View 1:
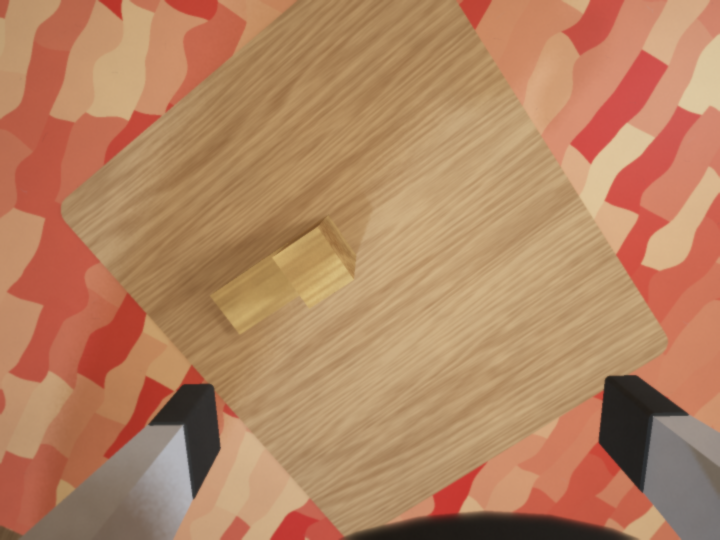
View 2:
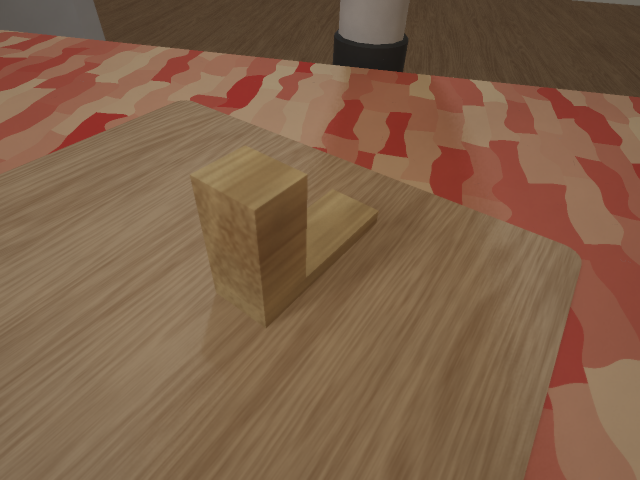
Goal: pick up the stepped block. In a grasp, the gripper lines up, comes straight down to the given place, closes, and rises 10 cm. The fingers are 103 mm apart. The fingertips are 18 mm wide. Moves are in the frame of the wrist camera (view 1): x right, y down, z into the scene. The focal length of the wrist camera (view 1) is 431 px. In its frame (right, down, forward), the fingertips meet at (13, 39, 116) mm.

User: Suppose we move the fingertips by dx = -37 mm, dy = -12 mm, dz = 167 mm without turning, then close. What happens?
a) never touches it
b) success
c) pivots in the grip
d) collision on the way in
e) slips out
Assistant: a
